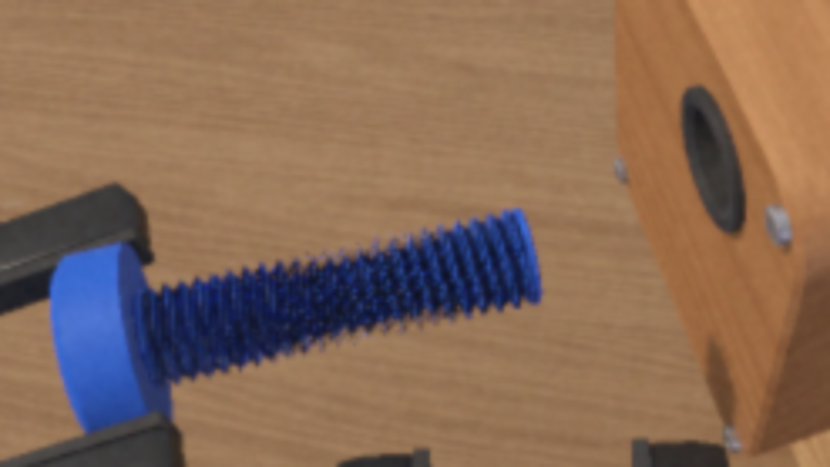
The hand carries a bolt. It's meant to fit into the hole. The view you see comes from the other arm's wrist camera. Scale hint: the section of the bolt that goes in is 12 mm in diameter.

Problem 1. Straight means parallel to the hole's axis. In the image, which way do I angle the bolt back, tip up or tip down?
Tip up
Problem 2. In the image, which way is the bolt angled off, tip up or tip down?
Tip down
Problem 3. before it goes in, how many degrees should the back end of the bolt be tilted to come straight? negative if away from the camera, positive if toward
-3°
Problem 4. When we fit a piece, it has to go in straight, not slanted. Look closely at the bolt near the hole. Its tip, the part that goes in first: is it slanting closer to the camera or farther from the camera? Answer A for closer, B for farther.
B
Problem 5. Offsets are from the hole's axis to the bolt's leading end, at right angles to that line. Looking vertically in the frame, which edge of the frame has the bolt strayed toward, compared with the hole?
The bottom edge
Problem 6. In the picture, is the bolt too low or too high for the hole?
It's too low in the picture.
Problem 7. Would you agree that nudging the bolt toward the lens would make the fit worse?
Yes
